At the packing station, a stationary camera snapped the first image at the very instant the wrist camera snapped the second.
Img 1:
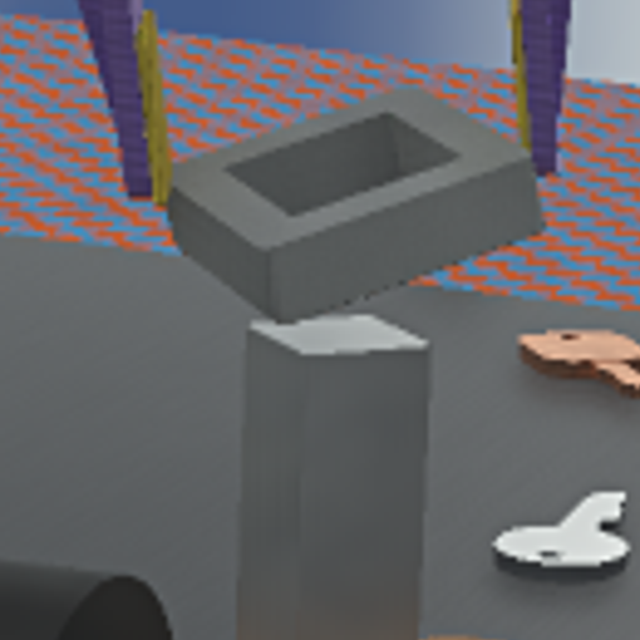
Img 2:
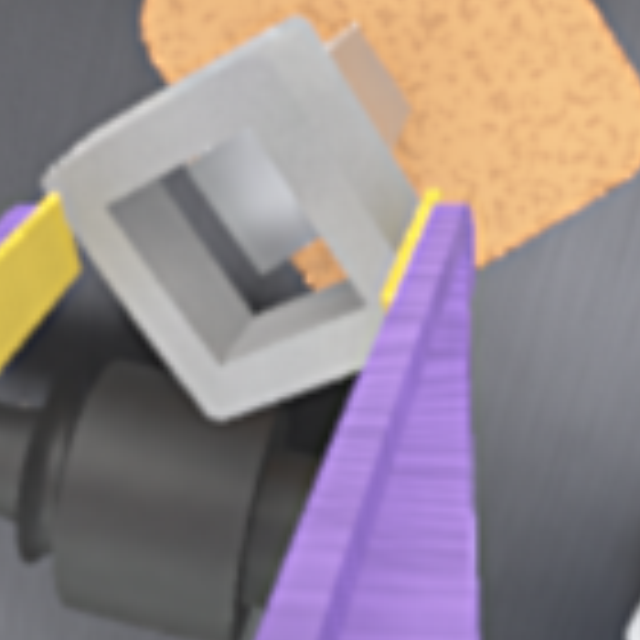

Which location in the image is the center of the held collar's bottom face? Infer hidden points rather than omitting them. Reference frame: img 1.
(359, 238)

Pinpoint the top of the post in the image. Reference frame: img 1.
(338, 334)

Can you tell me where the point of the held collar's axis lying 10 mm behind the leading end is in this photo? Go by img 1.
(342, 168)

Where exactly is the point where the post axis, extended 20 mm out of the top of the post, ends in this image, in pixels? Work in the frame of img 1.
(344, 185)

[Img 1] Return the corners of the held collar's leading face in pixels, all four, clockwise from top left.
(171, 245), (429, 155), (551, 231), (281, 329)

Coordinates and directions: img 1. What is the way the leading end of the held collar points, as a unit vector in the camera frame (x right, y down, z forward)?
[0.13, 0.89, 0.43]

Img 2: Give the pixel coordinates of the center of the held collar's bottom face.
(269, 209)

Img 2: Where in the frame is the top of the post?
(275, 186)

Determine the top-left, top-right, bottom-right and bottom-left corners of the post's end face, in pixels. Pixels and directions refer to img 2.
(184, 166), (291, 93), (368, 206), (262, 275)

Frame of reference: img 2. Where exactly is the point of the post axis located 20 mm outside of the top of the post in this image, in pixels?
(240, 237)

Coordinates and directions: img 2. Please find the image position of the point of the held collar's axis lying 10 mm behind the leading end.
(234, 251)

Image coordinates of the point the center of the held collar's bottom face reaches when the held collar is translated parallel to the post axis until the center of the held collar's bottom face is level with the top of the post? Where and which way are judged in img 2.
(290, 178)

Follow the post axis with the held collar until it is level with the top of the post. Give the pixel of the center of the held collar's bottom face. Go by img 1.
(355, 333)

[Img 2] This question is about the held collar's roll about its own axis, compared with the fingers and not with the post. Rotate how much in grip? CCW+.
-26°

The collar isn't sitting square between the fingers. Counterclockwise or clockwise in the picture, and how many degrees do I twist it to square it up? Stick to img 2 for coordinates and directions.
Clockwise, 26°

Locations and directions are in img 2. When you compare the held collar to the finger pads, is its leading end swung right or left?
Right

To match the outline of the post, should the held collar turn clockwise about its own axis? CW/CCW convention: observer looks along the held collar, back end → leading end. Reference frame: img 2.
No

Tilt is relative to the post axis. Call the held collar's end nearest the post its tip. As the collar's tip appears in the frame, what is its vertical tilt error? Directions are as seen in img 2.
Tip tilted up

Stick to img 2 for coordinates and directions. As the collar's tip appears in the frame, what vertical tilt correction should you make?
Tip tilted down

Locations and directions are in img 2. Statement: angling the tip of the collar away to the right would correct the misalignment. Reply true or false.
false

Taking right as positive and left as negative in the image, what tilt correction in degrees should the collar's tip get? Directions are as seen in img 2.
-13°

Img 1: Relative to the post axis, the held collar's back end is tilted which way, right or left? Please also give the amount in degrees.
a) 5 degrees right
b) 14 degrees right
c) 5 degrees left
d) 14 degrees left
d

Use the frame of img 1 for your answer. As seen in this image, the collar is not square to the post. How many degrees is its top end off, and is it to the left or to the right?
14 degrees, to the left
